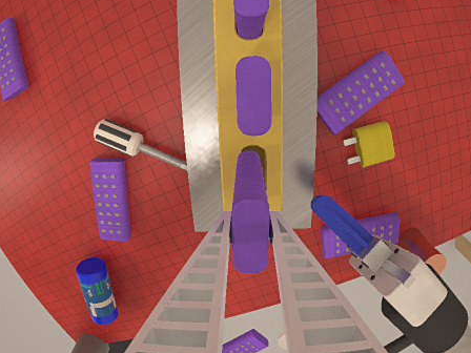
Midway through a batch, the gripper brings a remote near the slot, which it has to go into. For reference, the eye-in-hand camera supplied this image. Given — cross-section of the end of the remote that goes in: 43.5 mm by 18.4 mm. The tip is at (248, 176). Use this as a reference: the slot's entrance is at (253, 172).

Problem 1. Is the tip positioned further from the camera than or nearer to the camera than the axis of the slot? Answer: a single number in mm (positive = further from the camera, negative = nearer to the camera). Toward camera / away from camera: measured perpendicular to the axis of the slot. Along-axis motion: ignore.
2.3
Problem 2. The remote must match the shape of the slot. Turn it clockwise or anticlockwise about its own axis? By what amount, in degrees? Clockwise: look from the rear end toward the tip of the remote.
anticlockwise, 2 degrees
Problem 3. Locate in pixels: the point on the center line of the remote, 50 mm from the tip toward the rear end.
(249, 199)
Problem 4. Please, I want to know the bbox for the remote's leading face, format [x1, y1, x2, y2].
[238, 151, 258, 199]
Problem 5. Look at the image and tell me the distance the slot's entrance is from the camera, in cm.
23.9 cm
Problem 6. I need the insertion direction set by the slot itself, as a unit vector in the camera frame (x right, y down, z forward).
[-0.02, -0.45, 0.89]
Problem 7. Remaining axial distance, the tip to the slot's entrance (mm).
Can't tell exactly from this far: probably 0 to 8 mm. A closer look would settle it.
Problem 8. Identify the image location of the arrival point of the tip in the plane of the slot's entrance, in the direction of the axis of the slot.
(248, 175)
